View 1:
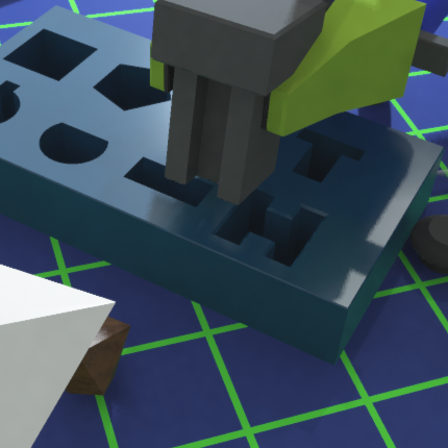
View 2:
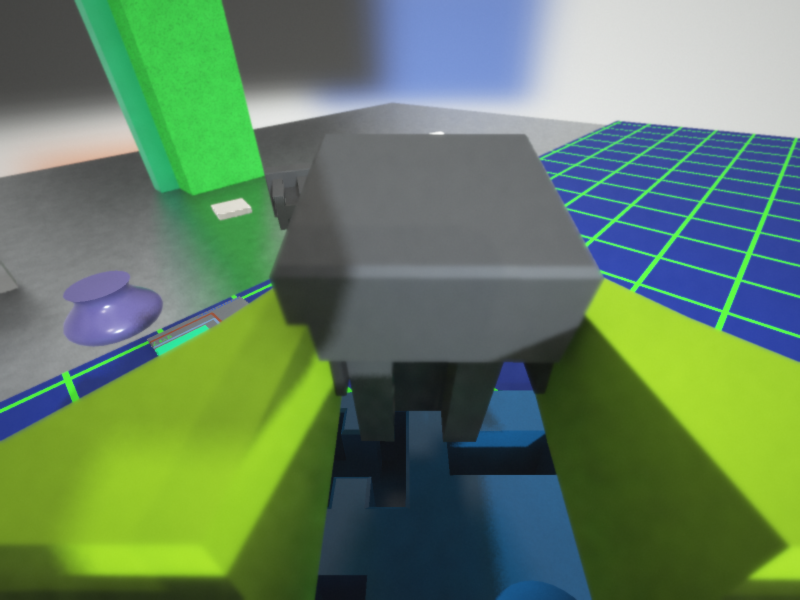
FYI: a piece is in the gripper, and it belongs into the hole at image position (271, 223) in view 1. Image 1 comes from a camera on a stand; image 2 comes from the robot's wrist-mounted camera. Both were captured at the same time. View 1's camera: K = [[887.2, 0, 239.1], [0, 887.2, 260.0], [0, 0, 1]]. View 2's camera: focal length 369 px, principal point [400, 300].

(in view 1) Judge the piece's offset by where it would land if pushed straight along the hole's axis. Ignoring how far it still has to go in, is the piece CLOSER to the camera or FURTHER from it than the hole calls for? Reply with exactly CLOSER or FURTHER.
FURTHER
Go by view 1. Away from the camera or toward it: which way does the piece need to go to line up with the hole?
toward
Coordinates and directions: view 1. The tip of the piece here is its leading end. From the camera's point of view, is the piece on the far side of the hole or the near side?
The far side
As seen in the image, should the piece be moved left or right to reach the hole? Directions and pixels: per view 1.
Right
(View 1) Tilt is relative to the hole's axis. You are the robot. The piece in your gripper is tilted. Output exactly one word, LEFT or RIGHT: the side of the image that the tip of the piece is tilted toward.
LEFT
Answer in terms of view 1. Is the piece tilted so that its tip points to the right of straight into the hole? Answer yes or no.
no
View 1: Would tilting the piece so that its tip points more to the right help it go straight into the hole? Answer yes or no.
yes
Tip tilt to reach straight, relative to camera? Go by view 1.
10.6° away from the camera.
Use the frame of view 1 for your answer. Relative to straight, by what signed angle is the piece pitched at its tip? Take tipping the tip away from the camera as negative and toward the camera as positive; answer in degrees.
+10.6°
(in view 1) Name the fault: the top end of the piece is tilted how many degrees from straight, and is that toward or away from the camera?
10.6 degrees away from the camera
